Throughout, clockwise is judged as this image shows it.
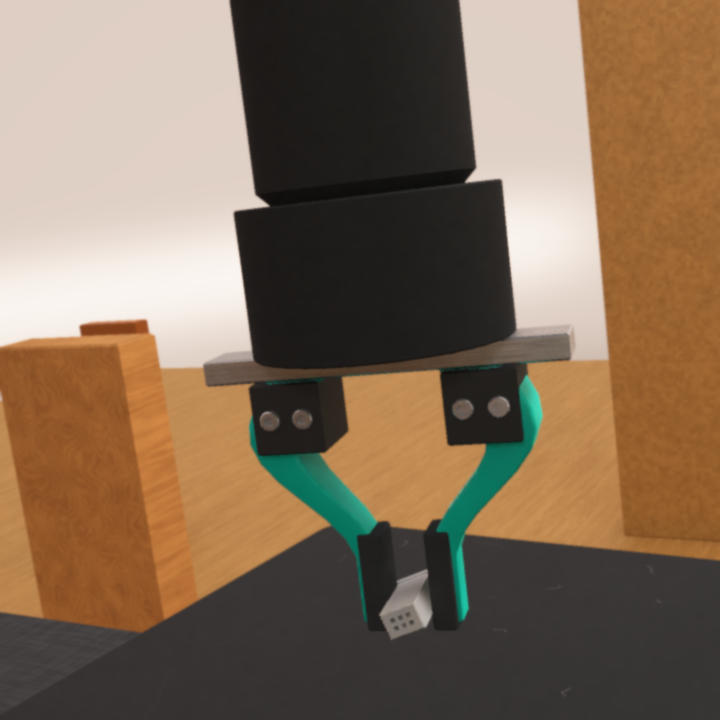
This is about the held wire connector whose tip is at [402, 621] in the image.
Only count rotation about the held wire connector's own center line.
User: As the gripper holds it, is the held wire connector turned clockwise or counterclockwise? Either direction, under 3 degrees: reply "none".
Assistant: counterclockwise
